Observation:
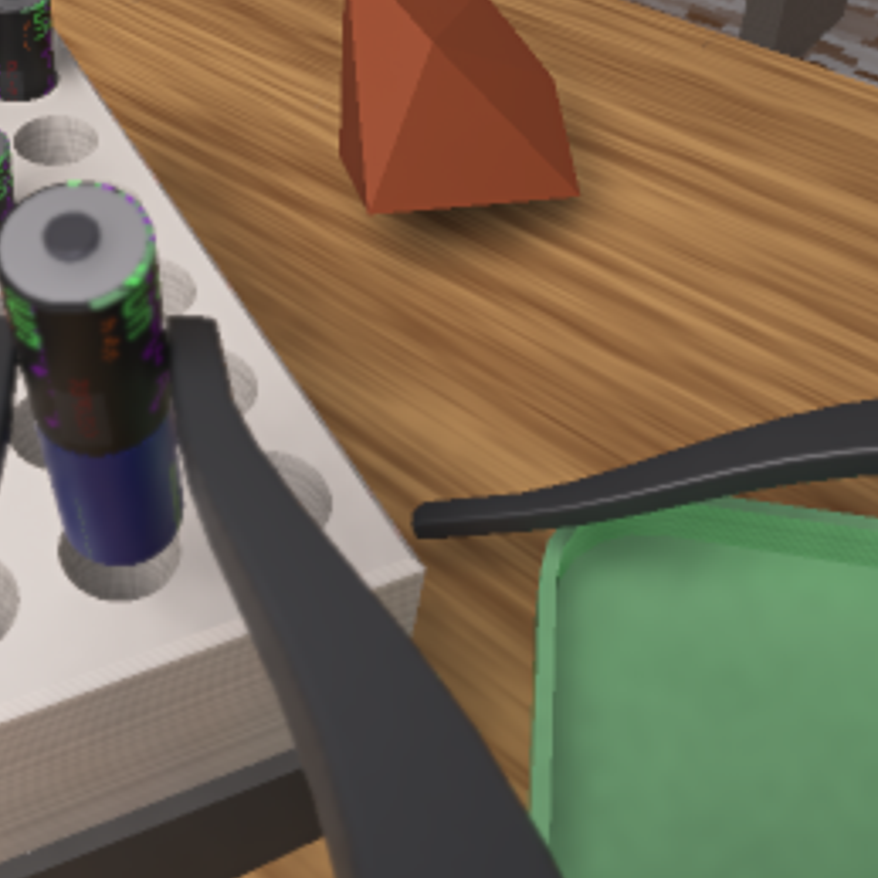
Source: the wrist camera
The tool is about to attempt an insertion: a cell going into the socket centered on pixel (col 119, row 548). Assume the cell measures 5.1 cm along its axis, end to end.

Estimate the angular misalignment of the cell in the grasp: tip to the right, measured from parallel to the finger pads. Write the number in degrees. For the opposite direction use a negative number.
6
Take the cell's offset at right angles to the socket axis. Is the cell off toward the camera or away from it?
toward
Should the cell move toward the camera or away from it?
away
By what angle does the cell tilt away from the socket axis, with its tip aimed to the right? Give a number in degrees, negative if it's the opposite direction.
4
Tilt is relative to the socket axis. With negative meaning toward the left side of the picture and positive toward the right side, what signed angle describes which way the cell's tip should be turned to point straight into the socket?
-4°
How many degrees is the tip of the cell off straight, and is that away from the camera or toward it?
12°, away from the camera
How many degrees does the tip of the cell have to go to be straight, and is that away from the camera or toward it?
12°, toward the camera
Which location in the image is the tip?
(121, 508)
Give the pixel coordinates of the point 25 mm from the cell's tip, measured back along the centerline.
(100, 393)
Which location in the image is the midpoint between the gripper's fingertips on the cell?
(93, 329)
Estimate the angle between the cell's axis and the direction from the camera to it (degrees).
27
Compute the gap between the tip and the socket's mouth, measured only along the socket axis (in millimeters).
21.5
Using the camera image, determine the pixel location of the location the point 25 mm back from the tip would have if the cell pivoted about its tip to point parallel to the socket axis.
(119, 353)
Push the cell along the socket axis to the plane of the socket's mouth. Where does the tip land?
(123, 619)
